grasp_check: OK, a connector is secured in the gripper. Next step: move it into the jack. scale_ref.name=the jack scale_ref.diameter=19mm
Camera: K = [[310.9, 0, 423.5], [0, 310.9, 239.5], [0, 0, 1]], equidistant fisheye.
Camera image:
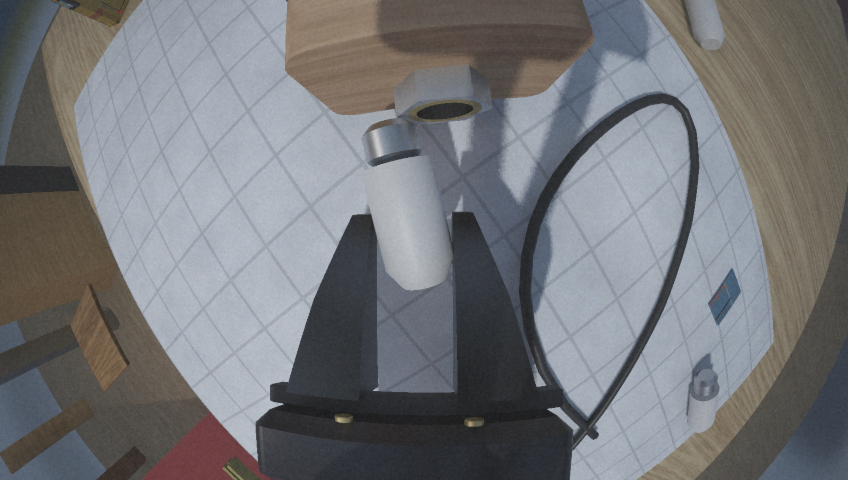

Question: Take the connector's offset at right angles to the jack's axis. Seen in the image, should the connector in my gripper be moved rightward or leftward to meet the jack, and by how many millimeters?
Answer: Rightward, 19 mm

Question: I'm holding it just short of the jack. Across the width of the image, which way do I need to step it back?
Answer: To the right.

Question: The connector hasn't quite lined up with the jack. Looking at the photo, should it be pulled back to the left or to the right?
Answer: It should be pulled back to the right.

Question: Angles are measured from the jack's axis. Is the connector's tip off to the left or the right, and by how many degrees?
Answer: The left, 7°
